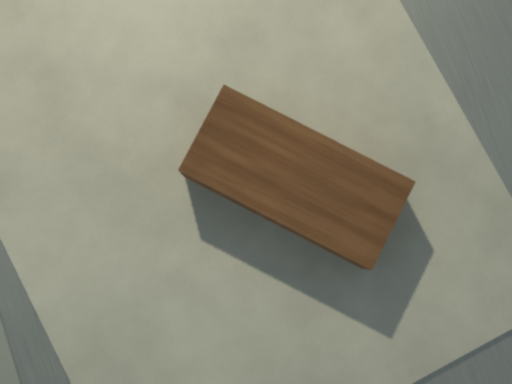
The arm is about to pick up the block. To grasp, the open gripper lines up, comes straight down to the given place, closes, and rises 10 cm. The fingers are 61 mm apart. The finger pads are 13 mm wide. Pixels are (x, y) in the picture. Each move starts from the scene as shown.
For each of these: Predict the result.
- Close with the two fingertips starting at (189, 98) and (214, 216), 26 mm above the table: It slips out as the fingers close.
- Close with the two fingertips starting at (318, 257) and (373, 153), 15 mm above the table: It's held firmly, and lifts cleanly.
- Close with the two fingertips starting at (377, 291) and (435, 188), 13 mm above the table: The fingers miss it, and close on air.
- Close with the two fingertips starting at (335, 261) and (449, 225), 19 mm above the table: A finger hits the block on the way in.
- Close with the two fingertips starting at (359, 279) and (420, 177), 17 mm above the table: It's held firmly, and lifts cleanly.
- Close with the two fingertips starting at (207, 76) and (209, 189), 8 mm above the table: A finger hits the block on the way in.
